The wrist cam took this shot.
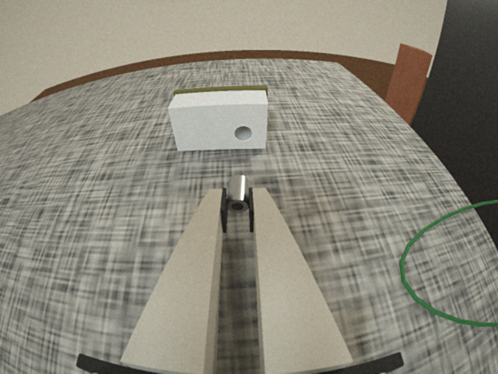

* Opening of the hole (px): (243, 133)
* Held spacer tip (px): (238, 182)
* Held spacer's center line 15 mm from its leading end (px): (237, 200)
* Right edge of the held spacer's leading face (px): (249, 182)
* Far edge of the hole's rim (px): (243, 140)
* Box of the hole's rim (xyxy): [234, 126, 251, 140]
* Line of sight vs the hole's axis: 33°
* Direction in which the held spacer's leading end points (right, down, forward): [0.02, -0.74, 0.67]
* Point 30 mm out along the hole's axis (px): (243, 156)
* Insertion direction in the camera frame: [-0.01, -0.73, 0.68]
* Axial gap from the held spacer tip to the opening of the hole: 58.8 mm
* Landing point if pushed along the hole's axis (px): (239, 131)
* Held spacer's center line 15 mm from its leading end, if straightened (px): (238, 200)
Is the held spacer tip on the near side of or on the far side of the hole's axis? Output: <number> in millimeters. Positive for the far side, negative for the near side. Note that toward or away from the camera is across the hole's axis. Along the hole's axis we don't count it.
-2.5
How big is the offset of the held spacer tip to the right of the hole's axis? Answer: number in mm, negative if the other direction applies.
-2.9
